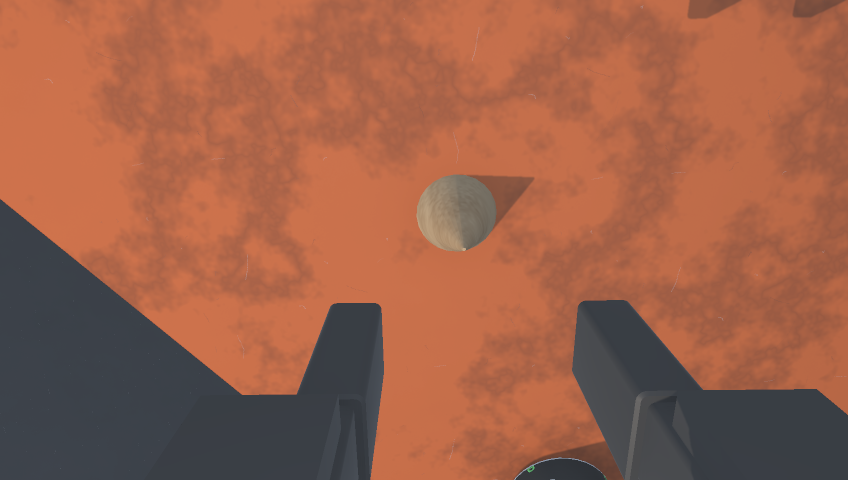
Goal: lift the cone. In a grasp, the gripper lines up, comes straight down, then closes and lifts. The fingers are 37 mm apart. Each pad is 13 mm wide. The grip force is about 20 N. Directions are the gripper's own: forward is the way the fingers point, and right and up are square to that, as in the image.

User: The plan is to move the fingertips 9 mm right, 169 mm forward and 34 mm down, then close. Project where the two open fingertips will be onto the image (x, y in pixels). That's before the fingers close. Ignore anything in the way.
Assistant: (426, 234) and (497, 233)

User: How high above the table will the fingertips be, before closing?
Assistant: 34 mm

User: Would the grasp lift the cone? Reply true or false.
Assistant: true

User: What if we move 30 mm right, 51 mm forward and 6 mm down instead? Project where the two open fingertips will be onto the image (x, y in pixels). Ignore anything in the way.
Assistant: (499, 269) and (627, 267)

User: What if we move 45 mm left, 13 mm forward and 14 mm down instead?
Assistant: (191, 370) and (355, 368)

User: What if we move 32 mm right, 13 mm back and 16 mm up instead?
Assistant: (574, 292) and (805, 290)
